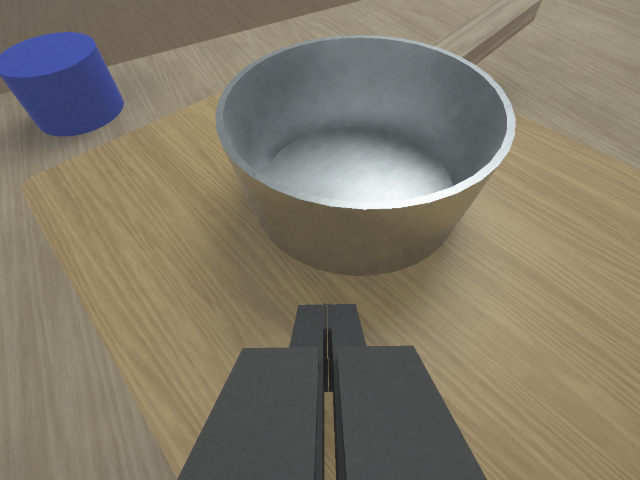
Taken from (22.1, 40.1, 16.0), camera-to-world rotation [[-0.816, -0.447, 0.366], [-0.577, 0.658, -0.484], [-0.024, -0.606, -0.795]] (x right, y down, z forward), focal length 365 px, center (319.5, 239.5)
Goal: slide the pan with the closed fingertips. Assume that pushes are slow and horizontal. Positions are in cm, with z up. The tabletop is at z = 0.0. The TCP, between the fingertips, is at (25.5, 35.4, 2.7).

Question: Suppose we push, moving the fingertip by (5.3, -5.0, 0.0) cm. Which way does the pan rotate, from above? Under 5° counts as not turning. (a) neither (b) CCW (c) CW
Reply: c

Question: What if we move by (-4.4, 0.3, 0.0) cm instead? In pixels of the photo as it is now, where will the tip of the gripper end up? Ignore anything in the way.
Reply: (429, 408)
